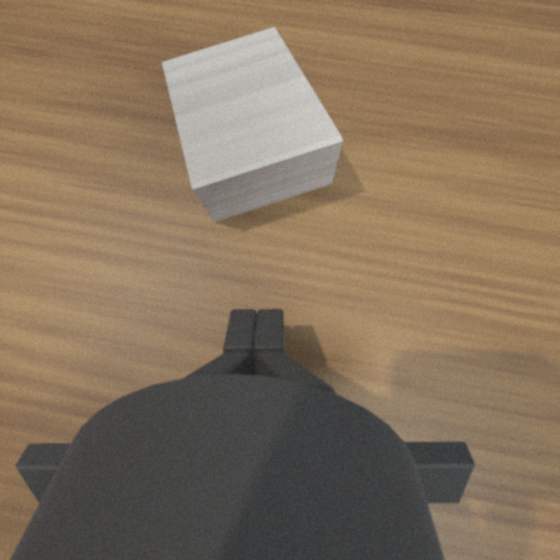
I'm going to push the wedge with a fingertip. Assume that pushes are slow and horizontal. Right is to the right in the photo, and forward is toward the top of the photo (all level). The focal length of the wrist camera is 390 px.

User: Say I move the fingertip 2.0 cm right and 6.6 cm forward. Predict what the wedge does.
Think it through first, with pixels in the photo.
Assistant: The push goes from [258, 331] to [318, 139].
In the photo, it goes mostly up.
The center of mass is at [249, 129]. Projected to the push's height, it's at [247, 114].
The push's line passes right of the center of mass.
Pushing up, right of the center of mass, turns it counterclockwise.
Answer: It slides, and turns counterclockwise by about 25° (seen from above).
